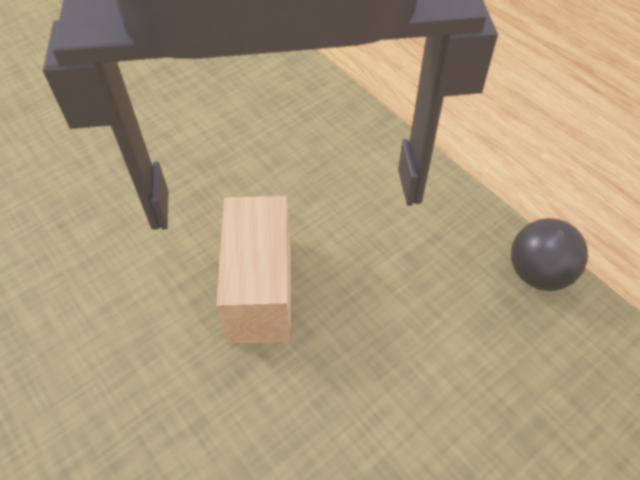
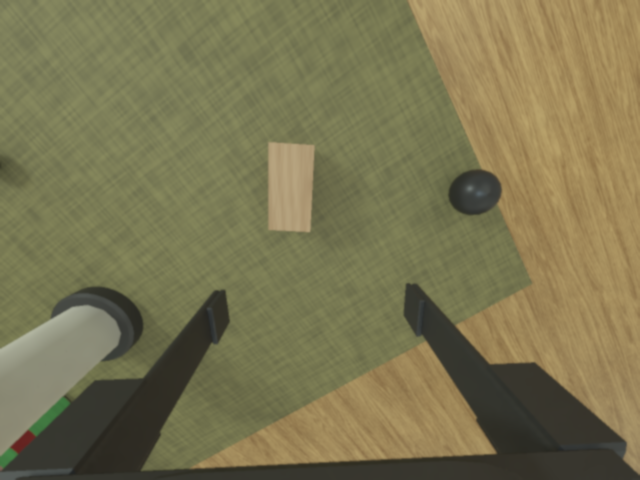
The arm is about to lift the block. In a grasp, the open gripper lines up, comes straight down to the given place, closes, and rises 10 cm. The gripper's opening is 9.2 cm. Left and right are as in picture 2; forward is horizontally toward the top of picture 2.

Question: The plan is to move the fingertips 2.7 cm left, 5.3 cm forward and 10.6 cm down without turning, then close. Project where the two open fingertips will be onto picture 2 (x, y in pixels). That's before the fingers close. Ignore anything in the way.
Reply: (231, 187) and (336, 184)

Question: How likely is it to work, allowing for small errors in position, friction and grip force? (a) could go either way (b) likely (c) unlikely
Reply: a
